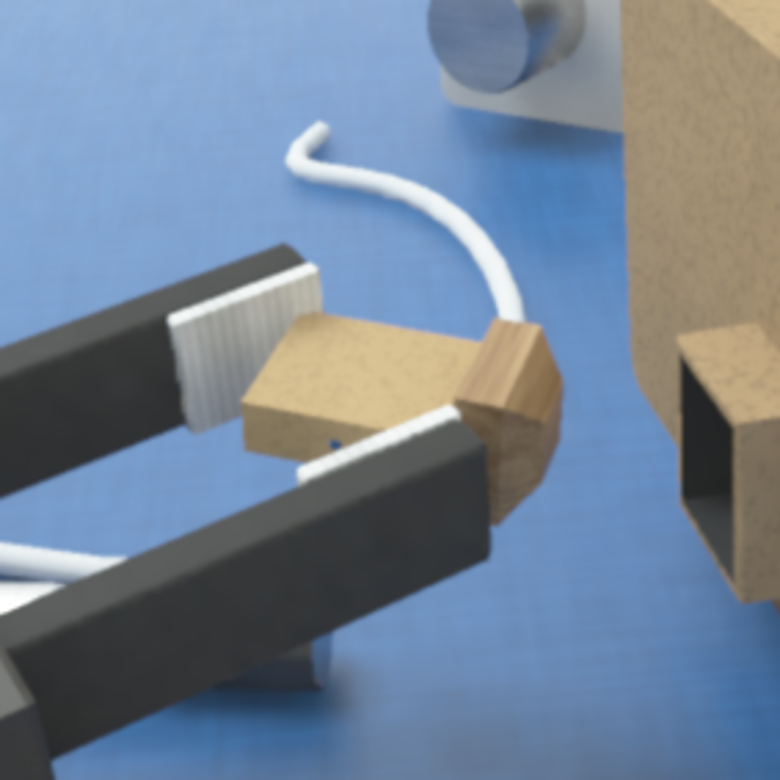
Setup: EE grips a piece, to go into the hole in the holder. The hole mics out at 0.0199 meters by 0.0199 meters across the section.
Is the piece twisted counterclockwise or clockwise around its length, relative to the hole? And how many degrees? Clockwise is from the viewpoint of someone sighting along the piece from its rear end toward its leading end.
clockwise, 9°
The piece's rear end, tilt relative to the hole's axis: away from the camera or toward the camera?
away
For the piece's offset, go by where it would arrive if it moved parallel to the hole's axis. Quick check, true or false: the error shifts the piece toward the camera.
False
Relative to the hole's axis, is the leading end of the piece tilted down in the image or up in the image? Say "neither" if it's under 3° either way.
down
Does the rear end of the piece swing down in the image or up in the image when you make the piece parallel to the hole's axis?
down
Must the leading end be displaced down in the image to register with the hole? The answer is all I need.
yes
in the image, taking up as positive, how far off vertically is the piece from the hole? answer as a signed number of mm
+6.7 mm
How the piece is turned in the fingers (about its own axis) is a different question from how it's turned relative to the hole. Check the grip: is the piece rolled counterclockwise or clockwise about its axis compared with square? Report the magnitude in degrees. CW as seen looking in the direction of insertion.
counterclockwise, 1°
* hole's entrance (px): (706, 467)
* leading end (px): (553, 432)
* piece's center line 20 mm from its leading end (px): (392, 401)
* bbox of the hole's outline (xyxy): [679, 351, 735, 587]
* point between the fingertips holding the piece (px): (388, 391)
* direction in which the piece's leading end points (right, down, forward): [0.96, 0.18, -0.20]
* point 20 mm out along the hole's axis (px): (534, 494)
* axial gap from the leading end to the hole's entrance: 14.5 mm
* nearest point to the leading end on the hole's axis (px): (582, 486)
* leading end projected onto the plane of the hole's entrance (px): (671, 413)
